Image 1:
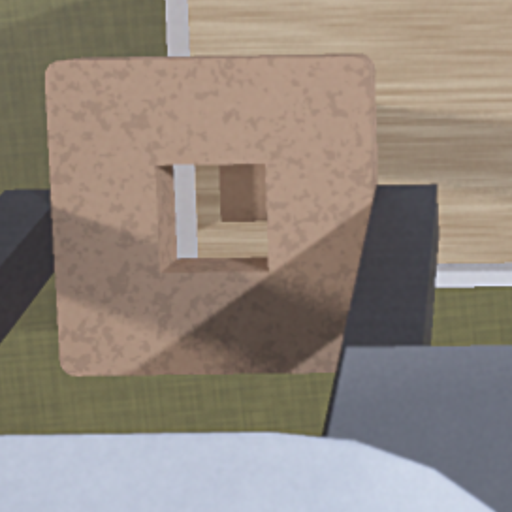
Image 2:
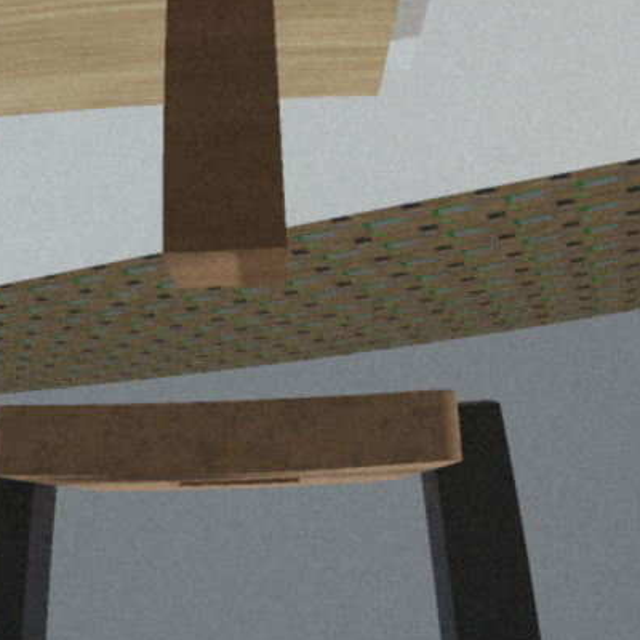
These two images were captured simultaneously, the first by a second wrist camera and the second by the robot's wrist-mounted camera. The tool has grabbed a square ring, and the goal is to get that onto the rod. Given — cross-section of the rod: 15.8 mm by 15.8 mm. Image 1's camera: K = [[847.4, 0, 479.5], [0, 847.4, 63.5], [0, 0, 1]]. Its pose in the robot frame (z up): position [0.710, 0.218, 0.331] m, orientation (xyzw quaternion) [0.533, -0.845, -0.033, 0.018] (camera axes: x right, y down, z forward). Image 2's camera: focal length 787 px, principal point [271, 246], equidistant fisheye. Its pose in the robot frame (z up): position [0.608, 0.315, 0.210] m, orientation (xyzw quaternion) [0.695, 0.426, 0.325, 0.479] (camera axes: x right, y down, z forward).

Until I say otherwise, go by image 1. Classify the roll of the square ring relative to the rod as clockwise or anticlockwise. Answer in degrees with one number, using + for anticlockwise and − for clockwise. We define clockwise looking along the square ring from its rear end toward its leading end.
0.0
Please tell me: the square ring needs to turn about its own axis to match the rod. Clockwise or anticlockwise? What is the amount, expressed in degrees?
0.0°
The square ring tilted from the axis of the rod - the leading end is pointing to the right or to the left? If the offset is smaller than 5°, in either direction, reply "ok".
ok
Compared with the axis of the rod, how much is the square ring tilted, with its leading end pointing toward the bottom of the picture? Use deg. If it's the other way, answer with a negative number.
0.0
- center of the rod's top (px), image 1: [262, 179]
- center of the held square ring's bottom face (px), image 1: [227, 206]
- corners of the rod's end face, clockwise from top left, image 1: [217, 137], [304, 135], [306, 220], [220, 222]
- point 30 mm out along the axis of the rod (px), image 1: [209, 221]
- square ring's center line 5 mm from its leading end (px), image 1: [217, 214]
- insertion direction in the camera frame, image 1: [0.00, -0.07, 1.00]
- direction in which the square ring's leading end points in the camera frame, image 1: [0.00, -0.07, 1.00]
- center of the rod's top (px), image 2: [228, 269]
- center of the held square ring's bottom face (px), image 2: [233, 426]
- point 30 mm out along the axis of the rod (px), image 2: [235, 495]
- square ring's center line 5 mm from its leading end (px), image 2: [235, 465]
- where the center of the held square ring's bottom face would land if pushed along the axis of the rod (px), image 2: [228, 269]
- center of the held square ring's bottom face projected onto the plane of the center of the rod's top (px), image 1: [261, 178]
